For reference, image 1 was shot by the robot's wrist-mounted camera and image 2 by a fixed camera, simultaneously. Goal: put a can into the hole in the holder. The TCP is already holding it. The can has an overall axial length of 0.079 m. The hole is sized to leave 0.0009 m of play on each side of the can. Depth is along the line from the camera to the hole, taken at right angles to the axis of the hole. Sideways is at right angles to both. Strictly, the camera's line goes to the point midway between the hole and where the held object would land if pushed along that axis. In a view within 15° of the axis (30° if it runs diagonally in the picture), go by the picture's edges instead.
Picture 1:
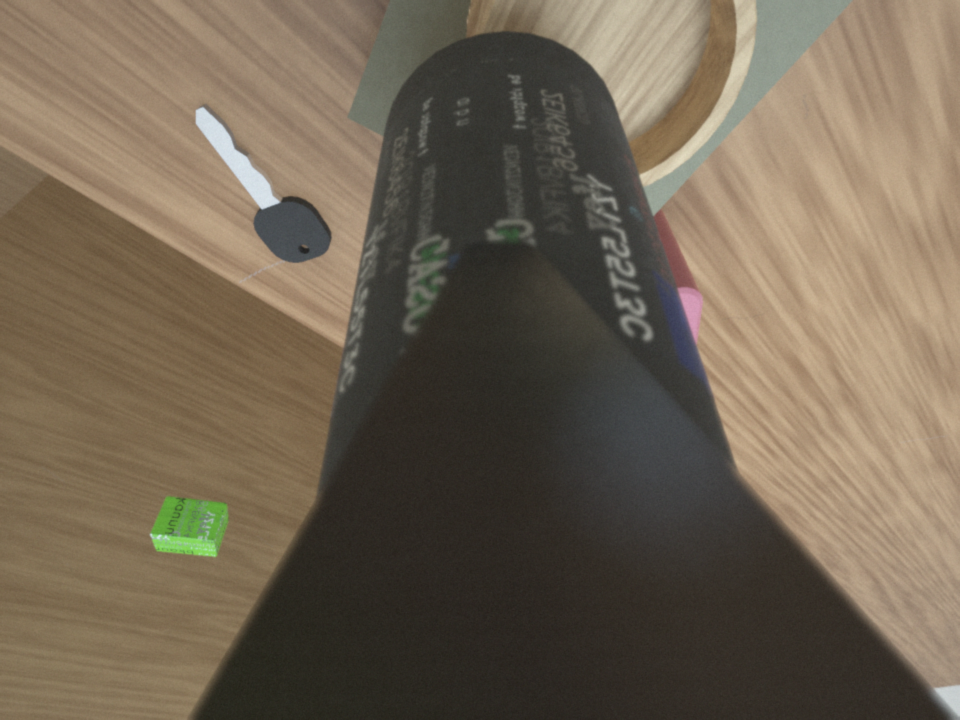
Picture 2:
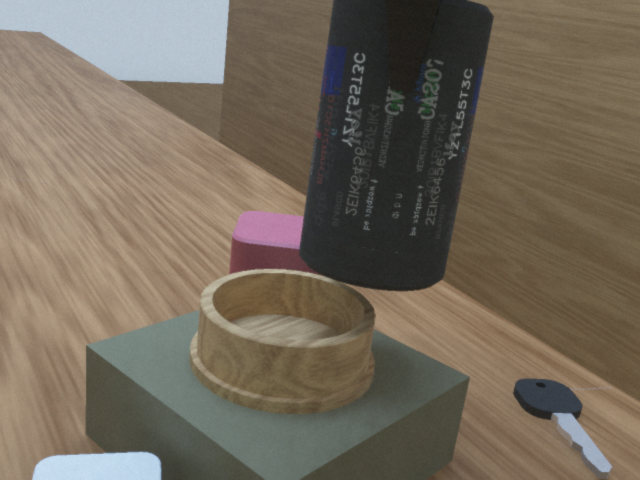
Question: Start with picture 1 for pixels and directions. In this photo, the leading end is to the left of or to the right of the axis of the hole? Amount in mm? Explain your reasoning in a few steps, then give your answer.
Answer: Leading end at [501, 154], hole at [611, 76]
Gap along the axis ≈ 12.4 mm
Pushed straight in, it lands at [498, 126]
Its miss has a component of 122.4 px left
Scale that way ≈ 5.16 px/mm
Offset = 122.4 / 5.16 = 23.7 mm
=> Left, 23.7 mm

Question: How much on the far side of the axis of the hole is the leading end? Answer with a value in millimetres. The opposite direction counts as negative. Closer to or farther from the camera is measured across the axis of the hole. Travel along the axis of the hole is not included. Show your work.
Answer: Picture 1: leading end at [501, 154], hole at [611, 76]
Picture 2: leading end at [370, 268], hole at [288, 303]
Let g be the gap along the axis, d the offset away from picture 1's camera, and s the offset to the right in picture 1
s ≈ -23.7 mm
In picture 1 it looks 0.2 mm out along the axis: 0.39 g + 0.89 d + 0.24 s = 0.2
In picture 2 it looks 13.2 mm out along the axis: 0.91 g + 0.42 d - 0.06 s = 13.2
Solving: g = 12.4 mm, d = 1.2 mm
=> 1.2

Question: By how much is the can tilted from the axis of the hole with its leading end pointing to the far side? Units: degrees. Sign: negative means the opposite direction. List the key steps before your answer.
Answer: If it were straight, the can would be seen about 26° from end-on
It's seen about 32° from end-on
Its back end leans 32 - 26 = 6° to the far side, so its leading end points to the near side
=> -6
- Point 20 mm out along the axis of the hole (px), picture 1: [633, 120]
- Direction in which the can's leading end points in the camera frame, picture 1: [-0.01, -0.80, 0.60]
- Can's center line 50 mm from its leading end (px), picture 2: [397, 102]
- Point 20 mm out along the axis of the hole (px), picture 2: [295, 241]
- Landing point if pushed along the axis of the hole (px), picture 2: [364, 305]

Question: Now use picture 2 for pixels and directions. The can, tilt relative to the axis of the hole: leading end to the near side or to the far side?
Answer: Near side
